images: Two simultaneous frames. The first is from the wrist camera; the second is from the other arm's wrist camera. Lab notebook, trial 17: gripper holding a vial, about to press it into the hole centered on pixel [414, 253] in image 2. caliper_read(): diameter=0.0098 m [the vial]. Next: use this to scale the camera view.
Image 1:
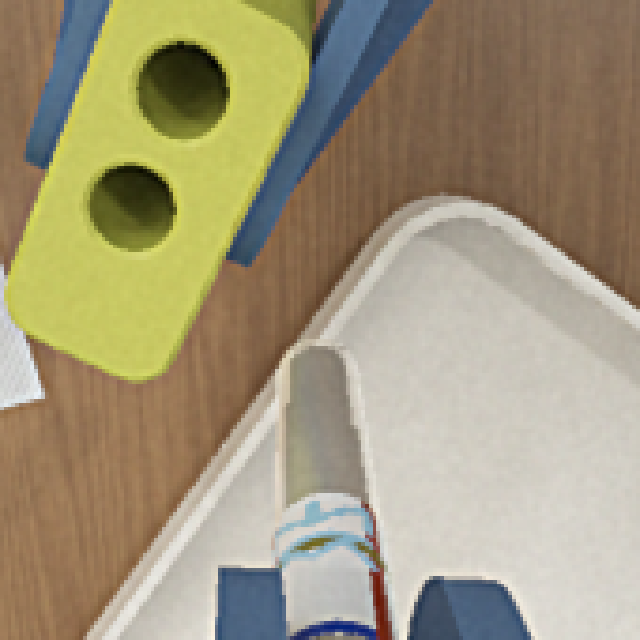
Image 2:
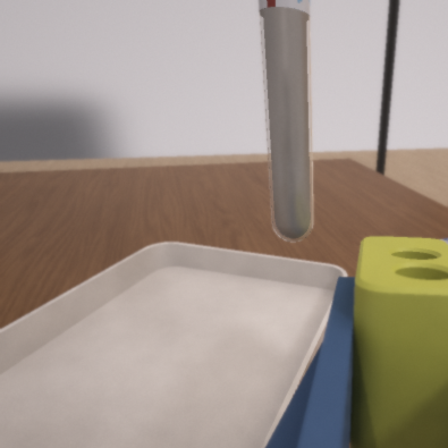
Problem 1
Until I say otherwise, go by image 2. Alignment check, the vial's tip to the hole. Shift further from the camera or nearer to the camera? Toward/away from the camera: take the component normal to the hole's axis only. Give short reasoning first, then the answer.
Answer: Image 2: tip at (293, 241), hole at (414, 253)
Image 1: tip at (316, 365), hole at (131, 210)
Let g be the gap along the axis, d the offset away from image 2's camera, and s the offset to the right in image 2
s ≈ -27.9 mm
In image 2 it looks 0.9 mm out along the axis: 0.98 g + 0.21 d + 0.04 s = 0.9
In image 1 it looks 5.9 mm out along the axis: 0.33 g + 0.94 d + 0.09 s = 5.9
Solving: g = 0.2 mm, d = 8.9 mm
Answer: Nearer

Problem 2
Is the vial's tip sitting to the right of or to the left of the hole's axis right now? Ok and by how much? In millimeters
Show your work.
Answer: Tip at (293, 241), hole at (414, 253)
Gap along the axis ≈ 0.2 mm
Pushed straight in, it lands at (293, 241)
Its miss has a component of 120.8 px to the left
Scale that way ≈ 4.33 px/mm
Offset = 120.8 / 4.33 = 27.9 mm
Answer: Left, 27.9 mm

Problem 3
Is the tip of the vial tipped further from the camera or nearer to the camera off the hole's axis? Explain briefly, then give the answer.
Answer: If it were straight, the vial would be seen about 79° from end-on
It's seen about 75° from end-on
Its rear end leans 79 - 75 = 4° nearer to the camera, so its tip points further from the camera
Answer: Further

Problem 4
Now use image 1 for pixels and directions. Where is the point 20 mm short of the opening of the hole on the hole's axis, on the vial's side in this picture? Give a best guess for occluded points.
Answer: (102, 270)

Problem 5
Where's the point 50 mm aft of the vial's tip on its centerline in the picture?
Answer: (330, 564)

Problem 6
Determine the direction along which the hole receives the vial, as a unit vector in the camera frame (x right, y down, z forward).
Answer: [0.11, -0.55, 0.83]

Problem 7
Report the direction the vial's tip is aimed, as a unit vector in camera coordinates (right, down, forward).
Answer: [0.07, -0.49, 0.87]

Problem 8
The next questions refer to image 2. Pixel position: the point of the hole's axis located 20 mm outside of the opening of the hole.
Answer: (421, 158)

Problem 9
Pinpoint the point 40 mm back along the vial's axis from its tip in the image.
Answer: (286, 49)

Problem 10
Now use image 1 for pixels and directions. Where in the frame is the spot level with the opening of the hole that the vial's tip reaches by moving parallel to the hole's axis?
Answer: (316, 365)

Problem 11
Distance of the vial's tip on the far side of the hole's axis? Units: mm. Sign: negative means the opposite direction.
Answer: 13.7

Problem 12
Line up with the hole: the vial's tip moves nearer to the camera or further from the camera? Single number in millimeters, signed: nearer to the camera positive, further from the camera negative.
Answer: 13.7

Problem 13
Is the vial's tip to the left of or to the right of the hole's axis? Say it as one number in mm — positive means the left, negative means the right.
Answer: -25.9

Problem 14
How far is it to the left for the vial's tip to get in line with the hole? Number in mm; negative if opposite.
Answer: 25.9
